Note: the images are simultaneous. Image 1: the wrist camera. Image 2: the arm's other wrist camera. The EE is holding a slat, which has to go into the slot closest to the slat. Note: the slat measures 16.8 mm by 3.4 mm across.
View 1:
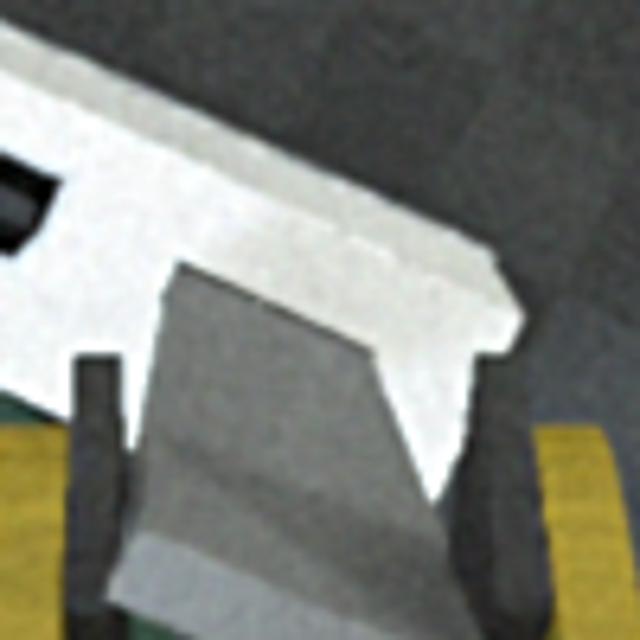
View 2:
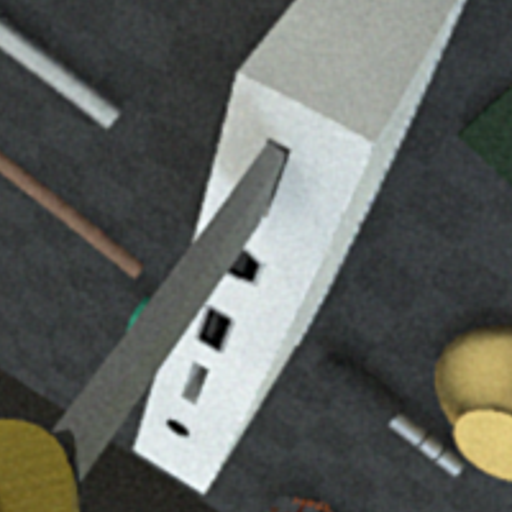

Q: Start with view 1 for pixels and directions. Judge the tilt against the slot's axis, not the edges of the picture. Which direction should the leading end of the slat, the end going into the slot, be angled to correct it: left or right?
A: right

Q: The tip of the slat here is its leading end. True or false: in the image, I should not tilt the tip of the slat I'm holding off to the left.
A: True

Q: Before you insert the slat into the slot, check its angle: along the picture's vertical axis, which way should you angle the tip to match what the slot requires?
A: Down

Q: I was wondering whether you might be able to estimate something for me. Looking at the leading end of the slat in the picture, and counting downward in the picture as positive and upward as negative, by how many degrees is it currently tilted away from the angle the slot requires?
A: -2°

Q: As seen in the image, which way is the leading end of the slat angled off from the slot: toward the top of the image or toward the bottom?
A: top

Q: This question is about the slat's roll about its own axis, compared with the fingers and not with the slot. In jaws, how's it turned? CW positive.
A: +25°

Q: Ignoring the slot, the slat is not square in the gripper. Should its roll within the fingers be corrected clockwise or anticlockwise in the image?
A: Anticlockwise

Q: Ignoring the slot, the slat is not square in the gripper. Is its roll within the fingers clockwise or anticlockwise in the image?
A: Clockwise
